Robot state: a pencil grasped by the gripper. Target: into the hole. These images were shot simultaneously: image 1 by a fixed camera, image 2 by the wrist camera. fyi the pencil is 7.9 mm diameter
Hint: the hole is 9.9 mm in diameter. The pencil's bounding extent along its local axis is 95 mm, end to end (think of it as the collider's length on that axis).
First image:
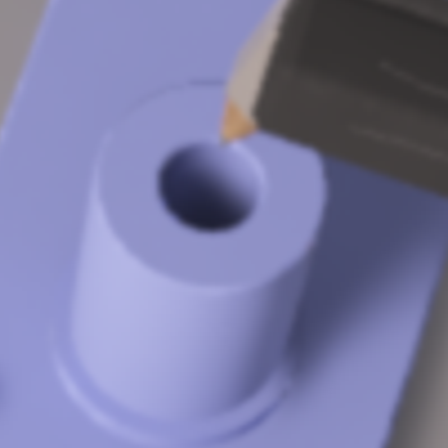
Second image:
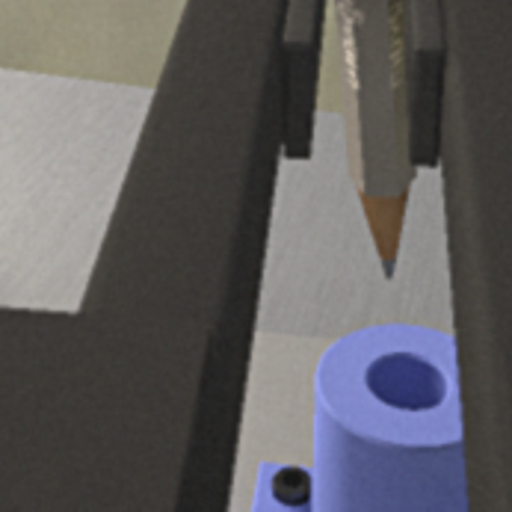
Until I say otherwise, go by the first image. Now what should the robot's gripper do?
Swing the pencil's rear end 10° to the left and 6° further from the camera, pivoting on its lower end. Move the pencil 0.0028 m further from the camera. Then push it straight in.
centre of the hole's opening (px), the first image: (211, 184)
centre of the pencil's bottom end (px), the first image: (222, 142)
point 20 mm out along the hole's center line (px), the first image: (234, 85)
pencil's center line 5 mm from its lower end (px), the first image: (237, 124)
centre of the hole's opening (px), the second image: (408, 380)
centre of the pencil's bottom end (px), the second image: (389, 277)
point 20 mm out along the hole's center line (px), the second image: (414, 231)
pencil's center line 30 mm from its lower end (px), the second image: (375, 66)
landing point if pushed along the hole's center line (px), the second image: (385, 380)
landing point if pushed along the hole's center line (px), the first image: (206, 210)

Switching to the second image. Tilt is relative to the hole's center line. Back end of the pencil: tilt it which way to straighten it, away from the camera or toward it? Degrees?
Away from the camera, 11°

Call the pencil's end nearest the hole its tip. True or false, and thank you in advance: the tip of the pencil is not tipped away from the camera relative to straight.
False
